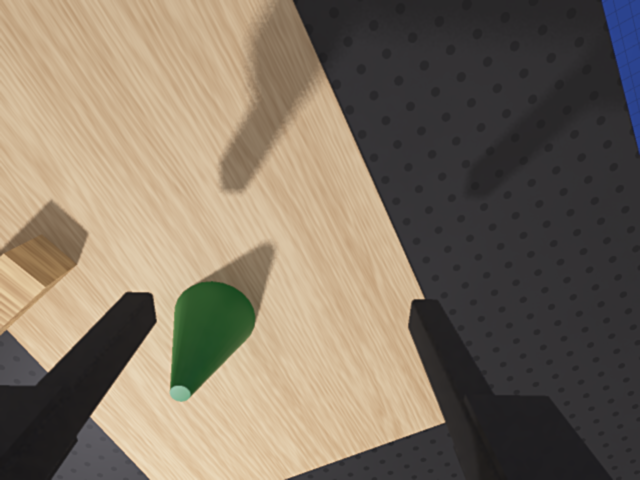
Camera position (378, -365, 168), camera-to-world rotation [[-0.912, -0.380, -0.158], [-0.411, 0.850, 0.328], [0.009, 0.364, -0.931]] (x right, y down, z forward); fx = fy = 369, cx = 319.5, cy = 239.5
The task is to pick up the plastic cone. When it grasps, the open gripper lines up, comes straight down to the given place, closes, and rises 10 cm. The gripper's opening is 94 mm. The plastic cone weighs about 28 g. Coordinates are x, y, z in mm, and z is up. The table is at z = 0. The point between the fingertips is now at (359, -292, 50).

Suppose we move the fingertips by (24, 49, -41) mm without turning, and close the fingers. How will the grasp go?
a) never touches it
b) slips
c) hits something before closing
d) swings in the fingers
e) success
e

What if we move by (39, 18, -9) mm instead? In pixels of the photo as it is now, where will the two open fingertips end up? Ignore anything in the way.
(54, 297) and (295, 303)

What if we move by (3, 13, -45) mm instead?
(180, 276) and (370, 281)

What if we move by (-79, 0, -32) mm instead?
(343, 330) and (535, 334)

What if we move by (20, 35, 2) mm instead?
(78, 365) and (321, 370)

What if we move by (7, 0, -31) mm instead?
(167, 265) and (379, 270)

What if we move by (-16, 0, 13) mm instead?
(185, 344) and (458, 350)

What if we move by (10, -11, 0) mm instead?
(136, 273) and (400, 280)
